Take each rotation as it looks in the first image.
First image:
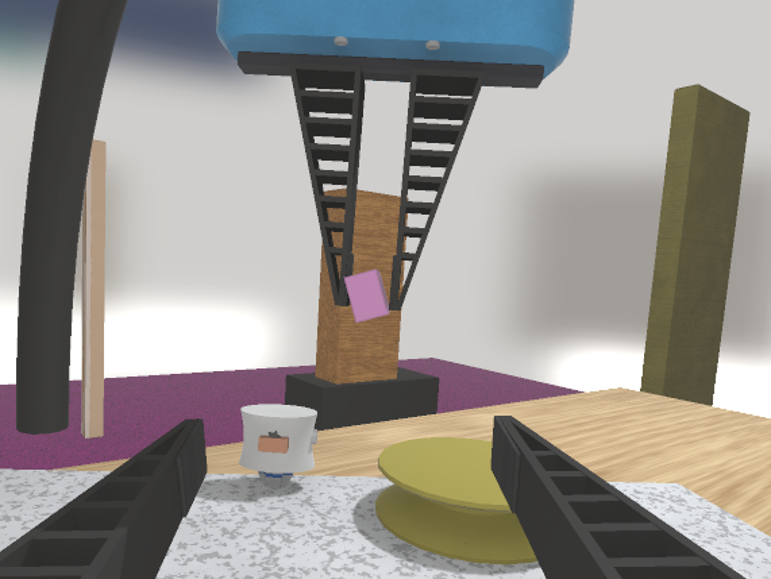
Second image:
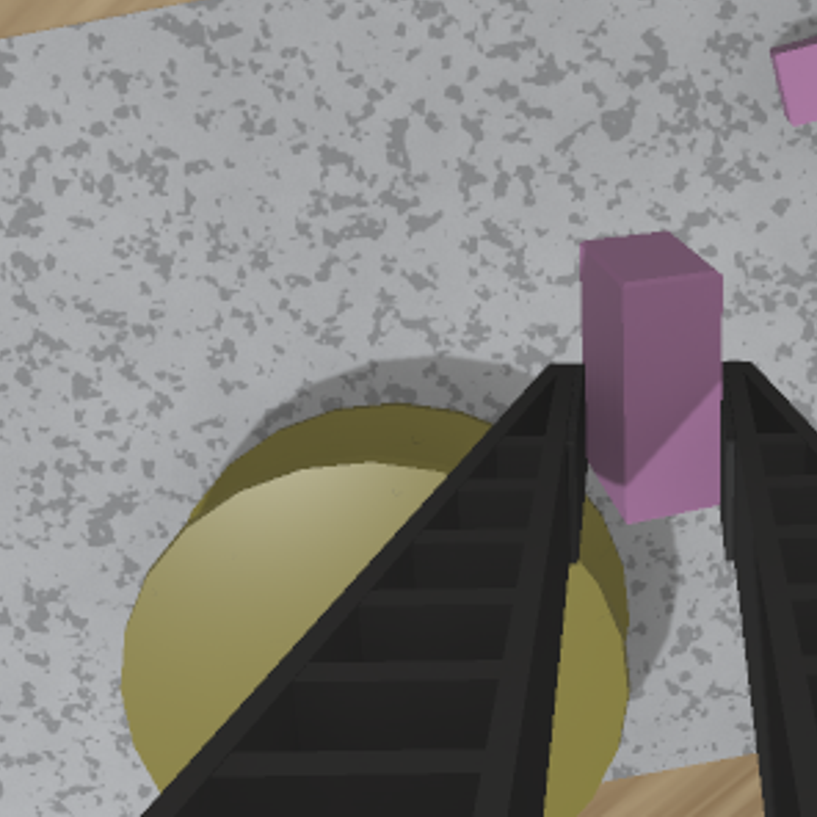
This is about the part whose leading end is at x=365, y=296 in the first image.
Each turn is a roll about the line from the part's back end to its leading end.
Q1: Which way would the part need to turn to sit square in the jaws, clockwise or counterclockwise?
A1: Clockwise
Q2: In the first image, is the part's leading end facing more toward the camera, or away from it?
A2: Toward
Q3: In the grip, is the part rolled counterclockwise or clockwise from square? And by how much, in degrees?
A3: Counterclockwise, 20°
